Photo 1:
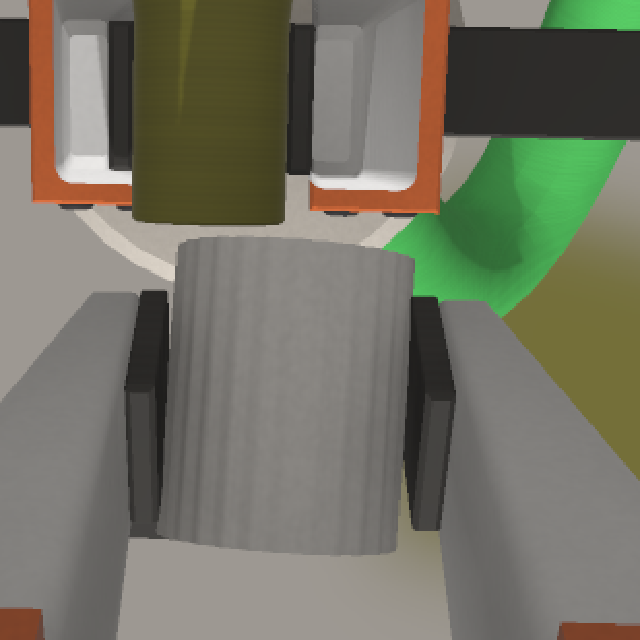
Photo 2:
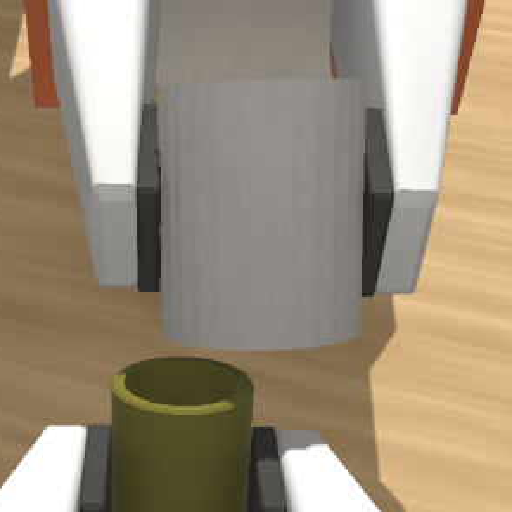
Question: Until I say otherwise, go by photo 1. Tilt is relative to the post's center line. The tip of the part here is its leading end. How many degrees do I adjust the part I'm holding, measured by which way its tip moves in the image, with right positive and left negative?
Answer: -3°
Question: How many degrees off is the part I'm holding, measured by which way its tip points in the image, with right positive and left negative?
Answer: 3°
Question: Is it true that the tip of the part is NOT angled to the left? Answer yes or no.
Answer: yes
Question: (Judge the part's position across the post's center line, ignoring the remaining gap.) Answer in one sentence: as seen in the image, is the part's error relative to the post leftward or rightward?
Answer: Its error is rightward.
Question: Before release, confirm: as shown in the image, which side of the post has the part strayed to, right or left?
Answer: Right
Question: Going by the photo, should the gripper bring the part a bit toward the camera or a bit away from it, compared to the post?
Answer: A bit away from the camera, 8.8 mm.
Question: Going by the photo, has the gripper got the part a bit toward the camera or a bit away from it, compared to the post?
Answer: A bit toward the camera, 8.8 mm.
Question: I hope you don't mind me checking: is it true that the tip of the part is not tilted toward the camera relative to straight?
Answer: Yes
